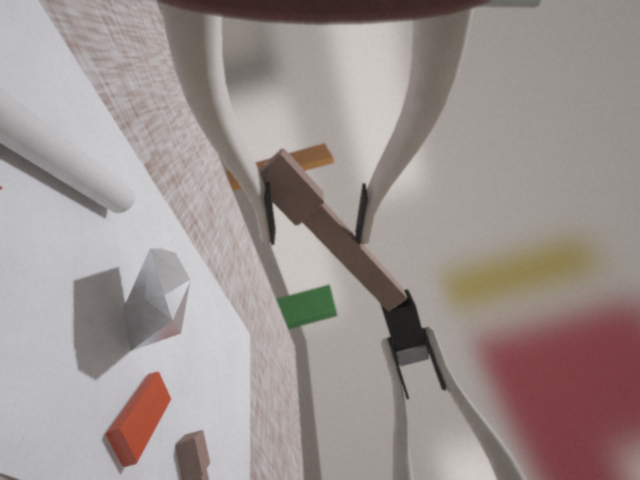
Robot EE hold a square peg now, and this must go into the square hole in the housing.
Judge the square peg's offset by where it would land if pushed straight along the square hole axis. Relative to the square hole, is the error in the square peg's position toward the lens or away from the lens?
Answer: Toward the lens
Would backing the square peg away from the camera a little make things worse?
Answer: No
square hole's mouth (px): (396, 301)
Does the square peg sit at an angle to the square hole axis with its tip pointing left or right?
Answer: right
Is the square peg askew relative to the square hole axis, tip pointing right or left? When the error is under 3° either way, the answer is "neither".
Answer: right
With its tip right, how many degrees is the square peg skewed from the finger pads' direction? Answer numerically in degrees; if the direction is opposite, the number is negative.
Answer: 42
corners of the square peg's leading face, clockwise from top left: (385, 299), (401, 287), (407, 299), (389, 311)
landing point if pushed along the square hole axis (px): (396, 303)
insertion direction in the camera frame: [0.32, 0.87, 0.37]
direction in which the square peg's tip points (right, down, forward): [0.67, 0.69, 0.29]
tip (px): (395, 299)
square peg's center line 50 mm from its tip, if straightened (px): (365, 195)
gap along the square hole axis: 2.4 mm
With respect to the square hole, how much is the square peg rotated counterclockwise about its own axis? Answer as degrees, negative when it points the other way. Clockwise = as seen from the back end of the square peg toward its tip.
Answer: 0
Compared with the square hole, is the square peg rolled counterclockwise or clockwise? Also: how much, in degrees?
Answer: 0°
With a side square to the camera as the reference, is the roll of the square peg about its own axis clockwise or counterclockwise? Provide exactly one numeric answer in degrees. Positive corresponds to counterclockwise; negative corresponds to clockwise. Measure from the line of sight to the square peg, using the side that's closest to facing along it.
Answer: -13
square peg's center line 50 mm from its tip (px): (320, 219)
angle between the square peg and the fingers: 49°
